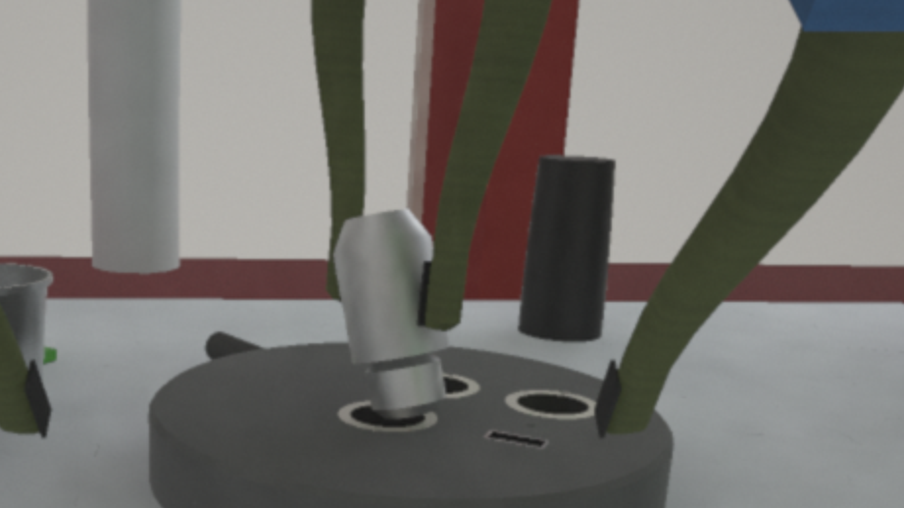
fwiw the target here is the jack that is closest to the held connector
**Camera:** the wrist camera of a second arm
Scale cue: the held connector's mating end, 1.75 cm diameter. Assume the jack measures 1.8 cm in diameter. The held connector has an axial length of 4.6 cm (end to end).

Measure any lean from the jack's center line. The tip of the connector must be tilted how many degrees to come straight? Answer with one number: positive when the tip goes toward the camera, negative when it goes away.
-10°

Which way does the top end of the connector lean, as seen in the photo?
Left

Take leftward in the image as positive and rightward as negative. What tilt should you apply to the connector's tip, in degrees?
13°

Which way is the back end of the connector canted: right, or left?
It's canted left.

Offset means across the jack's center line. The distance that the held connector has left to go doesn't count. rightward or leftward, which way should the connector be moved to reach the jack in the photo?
leftward

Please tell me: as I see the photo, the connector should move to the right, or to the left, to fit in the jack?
To the left

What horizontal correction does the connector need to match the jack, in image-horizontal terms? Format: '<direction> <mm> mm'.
left 5.4 mm

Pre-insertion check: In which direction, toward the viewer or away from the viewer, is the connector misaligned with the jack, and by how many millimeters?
Toward the viewer, 3.1 mm

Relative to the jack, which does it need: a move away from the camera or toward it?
away

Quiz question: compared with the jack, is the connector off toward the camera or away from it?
Toward it
